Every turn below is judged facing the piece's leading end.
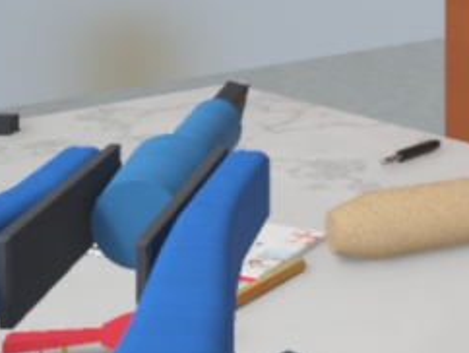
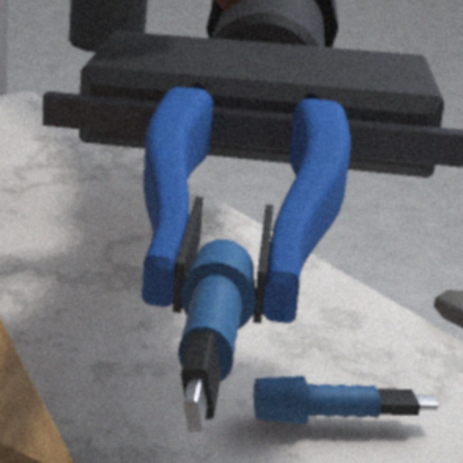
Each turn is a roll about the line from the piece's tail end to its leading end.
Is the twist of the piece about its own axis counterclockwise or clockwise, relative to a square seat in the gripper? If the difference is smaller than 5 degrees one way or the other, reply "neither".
counterclockwise
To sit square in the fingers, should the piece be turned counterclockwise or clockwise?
clockwise
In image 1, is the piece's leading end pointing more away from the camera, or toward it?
away
